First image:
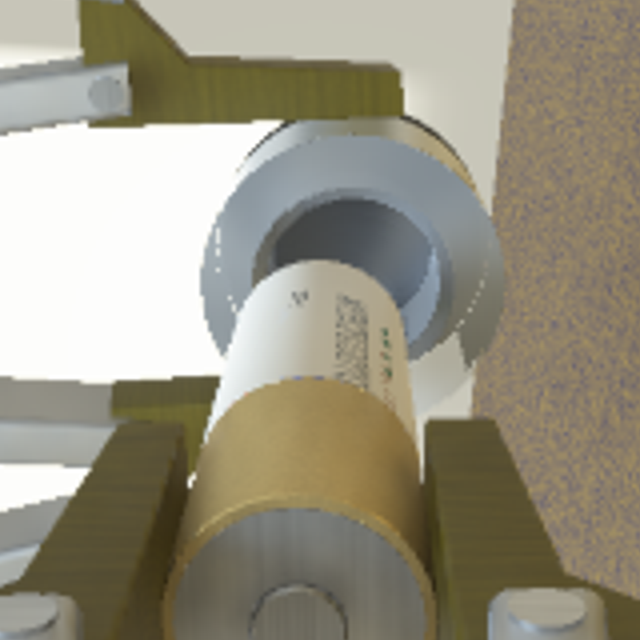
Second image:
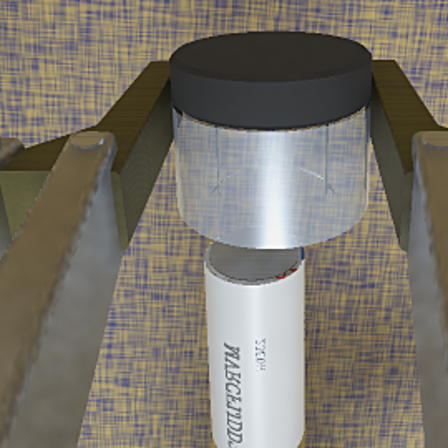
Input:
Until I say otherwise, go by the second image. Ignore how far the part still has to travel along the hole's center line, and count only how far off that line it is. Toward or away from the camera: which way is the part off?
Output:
Toward the camera
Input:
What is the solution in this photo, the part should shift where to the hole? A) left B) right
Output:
B
